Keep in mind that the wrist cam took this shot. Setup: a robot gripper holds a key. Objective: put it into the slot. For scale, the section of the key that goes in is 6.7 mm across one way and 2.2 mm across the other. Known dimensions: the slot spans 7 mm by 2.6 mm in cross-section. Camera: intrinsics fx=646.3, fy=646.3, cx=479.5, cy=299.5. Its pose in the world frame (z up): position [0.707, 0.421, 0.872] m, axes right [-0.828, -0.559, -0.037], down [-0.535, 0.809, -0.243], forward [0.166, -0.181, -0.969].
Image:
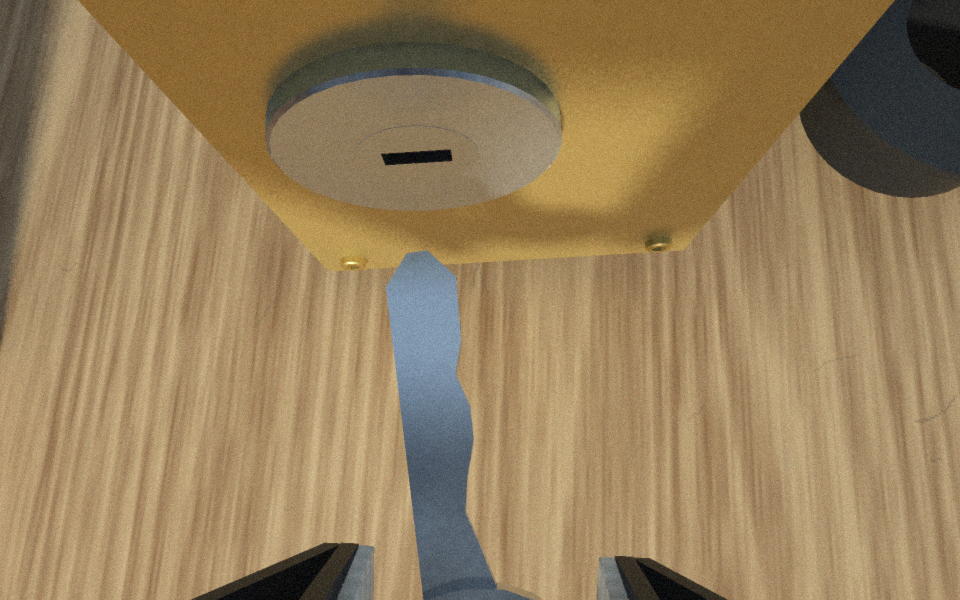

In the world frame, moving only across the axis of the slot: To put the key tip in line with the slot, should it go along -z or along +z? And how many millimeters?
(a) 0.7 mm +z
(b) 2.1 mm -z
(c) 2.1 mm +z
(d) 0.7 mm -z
d

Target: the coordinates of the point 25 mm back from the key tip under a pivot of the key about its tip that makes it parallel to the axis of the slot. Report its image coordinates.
(426, 527)

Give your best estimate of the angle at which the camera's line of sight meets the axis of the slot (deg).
63 degrees

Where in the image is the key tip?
(418, 255)

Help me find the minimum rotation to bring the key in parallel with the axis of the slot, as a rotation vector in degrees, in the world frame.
[0, 0, -6]

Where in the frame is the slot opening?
(417, 157)

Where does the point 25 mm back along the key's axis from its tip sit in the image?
(454, 524)

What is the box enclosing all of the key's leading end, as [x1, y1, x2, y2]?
[406, 250, 429, 260]

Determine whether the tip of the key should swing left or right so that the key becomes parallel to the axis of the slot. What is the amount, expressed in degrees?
right, 6 degrees

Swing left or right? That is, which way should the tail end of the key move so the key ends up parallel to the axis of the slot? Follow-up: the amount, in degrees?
left, 6 degrees

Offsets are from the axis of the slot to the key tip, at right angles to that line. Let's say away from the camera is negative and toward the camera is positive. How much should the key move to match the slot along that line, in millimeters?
-0.7 mm

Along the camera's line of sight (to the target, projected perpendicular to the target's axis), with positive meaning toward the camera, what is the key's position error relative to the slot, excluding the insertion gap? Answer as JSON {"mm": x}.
{"mm": 0.7}

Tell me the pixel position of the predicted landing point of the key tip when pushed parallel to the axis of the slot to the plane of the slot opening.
(415, 153)

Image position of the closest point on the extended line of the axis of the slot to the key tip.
(420, 257)

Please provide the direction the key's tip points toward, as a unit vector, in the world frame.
[0.68, -0.74, 0.00]

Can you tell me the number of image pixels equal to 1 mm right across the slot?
9.8

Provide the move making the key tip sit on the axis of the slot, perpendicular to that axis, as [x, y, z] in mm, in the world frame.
[-0.1, -0.1, -0.7]

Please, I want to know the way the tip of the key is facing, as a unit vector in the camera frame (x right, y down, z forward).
[-0.15, -0.96, 0.24]
